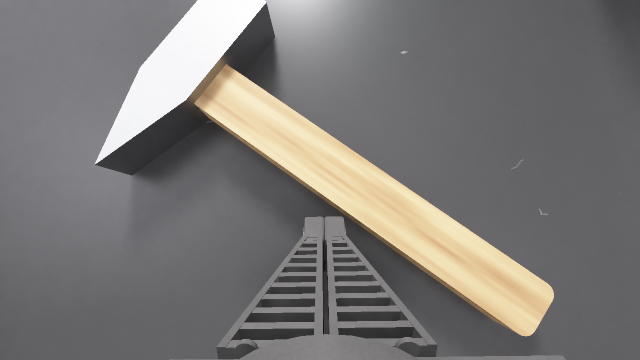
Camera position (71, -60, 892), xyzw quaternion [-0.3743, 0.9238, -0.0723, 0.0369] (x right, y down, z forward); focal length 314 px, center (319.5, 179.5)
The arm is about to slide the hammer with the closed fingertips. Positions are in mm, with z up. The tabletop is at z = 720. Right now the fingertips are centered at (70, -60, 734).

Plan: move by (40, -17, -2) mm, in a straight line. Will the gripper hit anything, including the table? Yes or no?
Yes

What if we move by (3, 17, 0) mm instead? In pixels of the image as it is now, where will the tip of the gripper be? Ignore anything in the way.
(296, 251)

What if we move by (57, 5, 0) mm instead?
(238, 160)

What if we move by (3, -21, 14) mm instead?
(352, 193)
